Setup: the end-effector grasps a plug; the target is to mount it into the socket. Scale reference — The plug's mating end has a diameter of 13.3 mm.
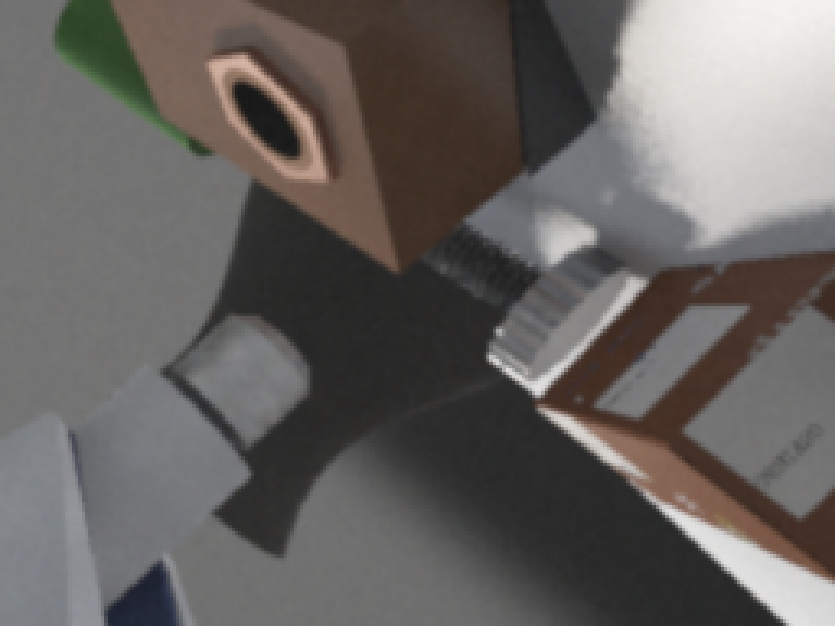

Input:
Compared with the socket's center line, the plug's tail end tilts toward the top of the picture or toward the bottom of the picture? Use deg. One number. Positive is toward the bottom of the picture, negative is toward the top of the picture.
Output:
3
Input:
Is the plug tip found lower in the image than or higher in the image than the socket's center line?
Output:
Lower
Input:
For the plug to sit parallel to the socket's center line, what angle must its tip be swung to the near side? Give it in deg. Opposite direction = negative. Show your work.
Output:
If it were straight, the plug would be seen about 77° from end-on
It's seen about 78° from end-on
Its tail end leans 78 - 77 = 1° to the far side, so its tip points to the near side
Answer: -1
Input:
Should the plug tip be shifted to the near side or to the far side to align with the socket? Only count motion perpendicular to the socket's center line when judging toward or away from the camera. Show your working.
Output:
Tip at (279,343), socket at (266,120)
Gap along the axis ≈ 21.2 mm
Pushed straight in, it lands at (410,237)
Its miss has a component of 28.4 px to the near side
Scale that way ≈ 2.94 px/mm
Offset = 28.4 / 2.94 = 9.7 mm
Answer: Far side
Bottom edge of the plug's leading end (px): (306,371)
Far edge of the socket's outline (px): (255,134)
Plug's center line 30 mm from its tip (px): (101,507)
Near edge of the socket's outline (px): (278,104)
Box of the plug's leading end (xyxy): [251, 316, 307, 371]
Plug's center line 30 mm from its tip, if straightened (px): (91,496)
